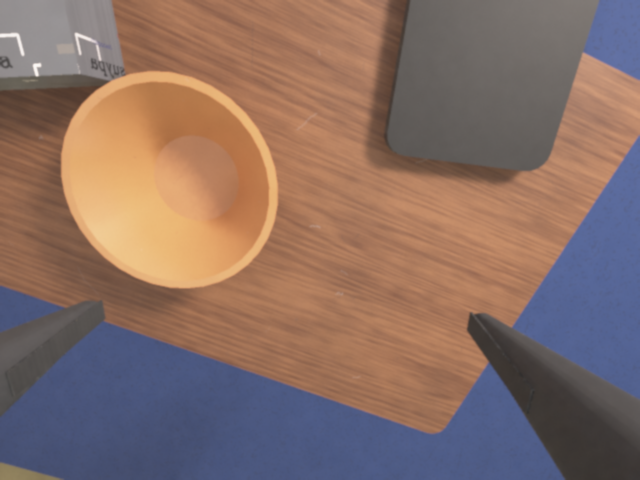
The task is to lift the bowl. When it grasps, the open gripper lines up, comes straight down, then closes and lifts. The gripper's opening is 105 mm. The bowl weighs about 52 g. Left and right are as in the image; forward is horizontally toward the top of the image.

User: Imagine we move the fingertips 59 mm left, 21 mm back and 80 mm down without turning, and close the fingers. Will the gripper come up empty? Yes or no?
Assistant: Yes

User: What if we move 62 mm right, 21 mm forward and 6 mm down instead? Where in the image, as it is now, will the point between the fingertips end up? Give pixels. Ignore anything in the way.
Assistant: [504, 239]

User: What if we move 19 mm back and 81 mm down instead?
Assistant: [303, 269]

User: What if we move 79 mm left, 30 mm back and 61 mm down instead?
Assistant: [137, 306]

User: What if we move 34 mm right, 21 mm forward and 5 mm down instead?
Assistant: [404, 240]

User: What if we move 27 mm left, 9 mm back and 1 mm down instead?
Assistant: [195, 338]

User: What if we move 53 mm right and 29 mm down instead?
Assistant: [437, 275]

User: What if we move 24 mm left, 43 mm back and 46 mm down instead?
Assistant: [247, 346]

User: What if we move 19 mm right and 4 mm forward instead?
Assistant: [352, 303]
